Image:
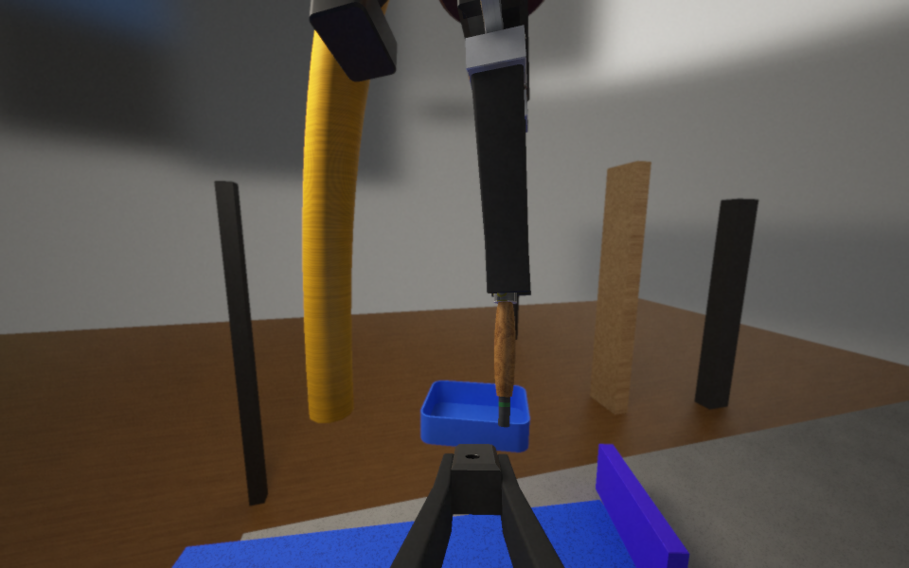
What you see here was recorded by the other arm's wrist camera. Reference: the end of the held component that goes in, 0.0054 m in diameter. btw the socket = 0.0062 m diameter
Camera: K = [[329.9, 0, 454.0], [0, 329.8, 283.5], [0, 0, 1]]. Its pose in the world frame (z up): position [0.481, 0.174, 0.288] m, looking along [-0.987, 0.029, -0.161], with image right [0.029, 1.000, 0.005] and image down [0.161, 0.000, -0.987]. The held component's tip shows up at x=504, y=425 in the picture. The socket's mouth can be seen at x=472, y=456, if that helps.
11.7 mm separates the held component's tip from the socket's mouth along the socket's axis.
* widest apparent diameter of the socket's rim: 14 px
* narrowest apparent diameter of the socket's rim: 4 px
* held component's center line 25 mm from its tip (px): x=504, y=370
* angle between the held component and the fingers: 4°
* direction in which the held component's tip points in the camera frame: [-0.04, 0.98, -0.19]
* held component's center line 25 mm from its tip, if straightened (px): x=502, y=370
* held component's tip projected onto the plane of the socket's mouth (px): x=505, y=453
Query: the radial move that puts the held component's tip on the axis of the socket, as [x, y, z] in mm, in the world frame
[3.6, -15.1, 1.4]
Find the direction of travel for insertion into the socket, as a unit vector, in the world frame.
[0.35, 0.00, -0.93]
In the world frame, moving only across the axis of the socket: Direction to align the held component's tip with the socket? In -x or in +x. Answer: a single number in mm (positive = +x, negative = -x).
3.6
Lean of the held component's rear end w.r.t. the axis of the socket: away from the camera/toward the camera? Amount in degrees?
0°
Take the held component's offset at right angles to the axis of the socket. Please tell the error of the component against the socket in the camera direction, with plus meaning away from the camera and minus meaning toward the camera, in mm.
+5.7 mm
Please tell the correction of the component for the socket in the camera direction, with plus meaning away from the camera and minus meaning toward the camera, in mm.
-5.7 mm
